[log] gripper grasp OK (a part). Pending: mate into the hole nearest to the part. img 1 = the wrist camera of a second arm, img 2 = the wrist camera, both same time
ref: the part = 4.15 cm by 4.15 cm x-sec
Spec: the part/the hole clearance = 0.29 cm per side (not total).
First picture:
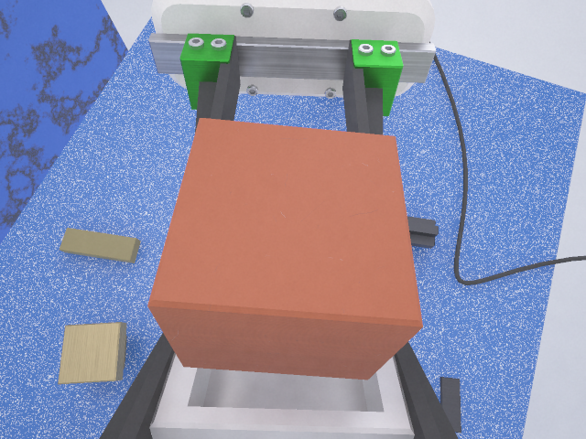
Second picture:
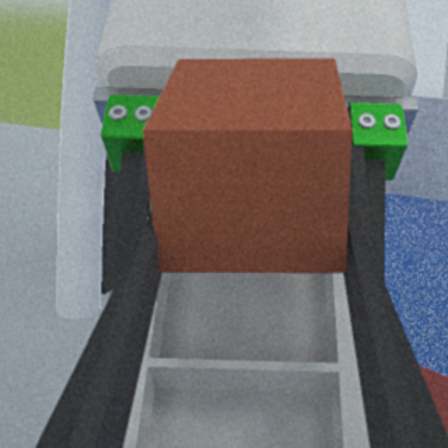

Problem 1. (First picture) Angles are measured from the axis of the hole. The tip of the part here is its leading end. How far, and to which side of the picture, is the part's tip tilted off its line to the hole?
3° to the left

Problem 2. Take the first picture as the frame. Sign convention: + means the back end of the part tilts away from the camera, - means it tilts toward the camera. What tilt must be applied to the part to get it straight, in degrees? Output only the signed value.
+24

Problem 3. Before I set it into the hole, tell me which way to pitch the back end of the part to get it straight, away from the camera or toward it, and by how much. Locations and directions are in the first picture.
Away from the camera by 24°

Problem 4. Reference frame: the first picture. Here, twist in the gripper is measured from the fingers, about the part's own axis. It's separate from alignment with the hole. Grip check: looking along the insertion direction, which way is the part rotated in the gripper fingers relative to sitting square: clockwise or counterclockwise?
Clockwise

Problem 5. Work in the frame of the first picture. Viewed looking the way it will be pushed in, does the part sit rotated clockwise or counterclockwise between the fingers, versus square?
clockwise

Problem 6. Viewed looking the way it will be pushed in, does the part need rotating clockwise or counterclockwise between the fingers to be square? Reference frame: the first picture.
counterclockwise

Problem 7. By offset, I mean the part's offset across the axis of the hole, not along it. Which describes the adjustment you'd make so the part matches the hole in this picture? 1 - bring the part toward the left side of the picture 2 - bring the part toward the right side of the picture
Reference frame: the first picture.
2

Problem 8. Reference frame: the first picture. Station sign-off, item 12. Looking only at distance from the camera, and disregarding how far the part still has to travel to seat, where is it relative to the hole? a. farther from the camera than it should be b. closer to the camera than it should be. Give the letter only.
b

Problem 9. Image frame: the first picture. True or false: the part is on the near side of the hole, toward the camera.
True

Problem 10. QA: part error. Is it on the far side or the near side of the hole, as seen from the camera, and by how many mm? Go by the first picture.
Near side, 4.0 mm
